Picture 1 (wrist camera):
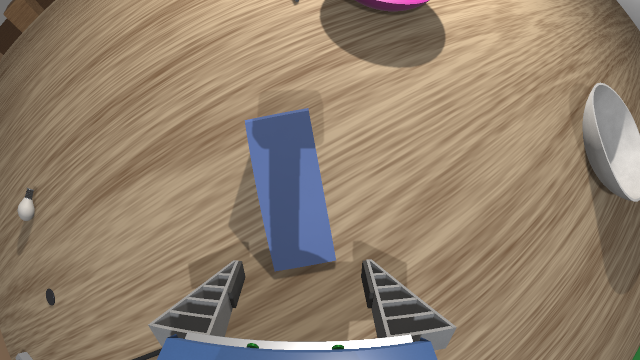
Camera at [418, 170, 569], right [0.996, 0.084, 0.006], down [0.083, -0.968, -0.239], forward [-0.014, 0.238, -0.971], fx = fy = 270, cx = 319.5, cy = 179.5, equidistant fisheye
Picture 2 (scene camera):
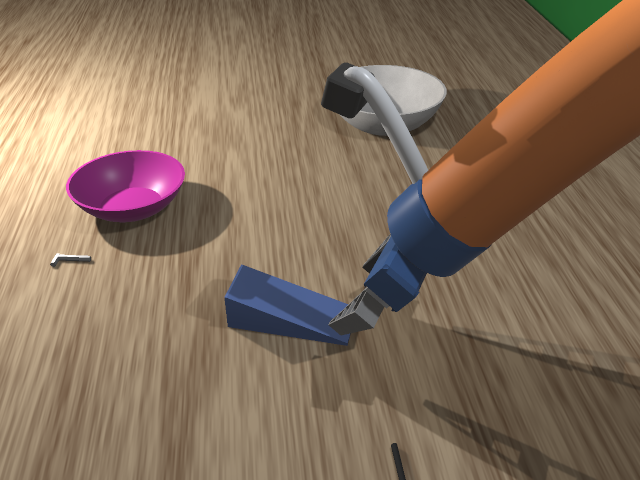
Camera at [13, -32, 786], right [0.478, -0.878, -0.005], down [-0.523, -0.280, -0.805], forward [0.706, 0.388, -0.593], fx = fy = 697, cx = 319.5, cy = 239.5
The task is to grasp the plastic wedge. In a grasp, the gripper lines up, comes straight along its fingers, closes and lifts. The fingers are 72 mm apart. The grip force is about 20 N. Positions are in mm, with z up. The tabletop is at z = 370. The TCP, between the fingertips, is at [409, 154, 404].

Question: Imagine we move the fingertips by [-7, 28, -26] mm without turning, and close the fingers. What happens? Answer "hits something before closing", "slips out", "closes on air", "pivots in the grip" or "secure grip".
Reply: secure grip

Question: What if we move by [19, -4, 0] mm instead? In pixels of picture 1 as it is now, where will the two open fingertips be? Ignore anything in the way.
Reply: [273, 278] and [391, 275]

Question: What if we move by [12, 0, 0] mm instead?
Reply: [262, 271] and [380, 269]
